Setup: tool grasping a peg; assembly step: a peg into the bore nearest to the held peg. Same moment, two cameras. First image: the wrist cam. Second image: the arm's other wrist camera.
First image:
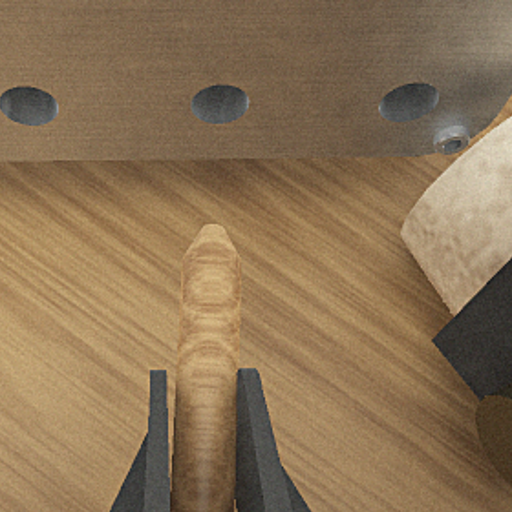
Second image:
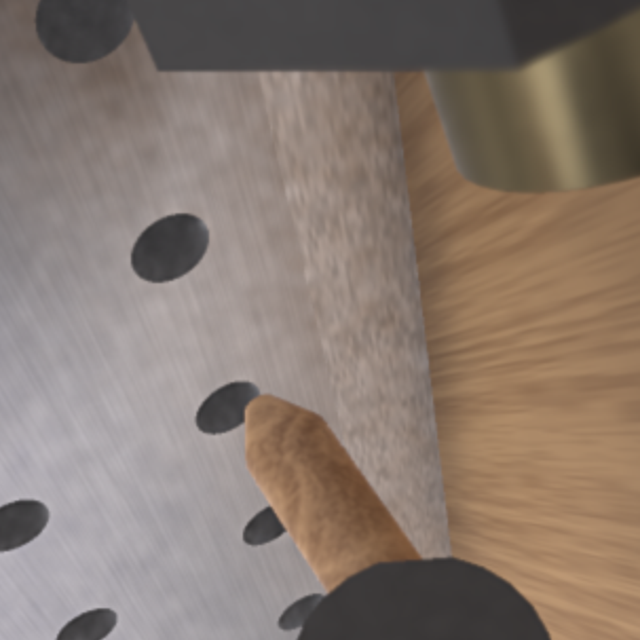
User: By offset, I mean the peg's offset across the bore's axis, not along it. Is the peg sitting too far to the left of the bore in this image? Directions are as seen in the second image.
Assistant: Yes
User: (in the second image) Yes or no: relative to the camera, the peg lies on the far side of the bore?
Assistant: Yes
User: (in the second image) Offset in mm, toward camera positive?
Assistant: -2 mm
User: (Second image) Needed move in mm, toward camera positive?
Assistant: 2 mm
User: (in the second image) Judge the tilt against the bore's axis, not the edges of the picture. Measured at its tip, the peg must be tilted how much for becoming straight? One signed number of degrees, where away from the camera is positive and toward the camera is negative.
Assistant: +4°
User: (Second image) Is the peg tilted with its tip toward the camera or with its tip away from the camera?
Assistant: It's tilted 4° with its tip toward the camera.
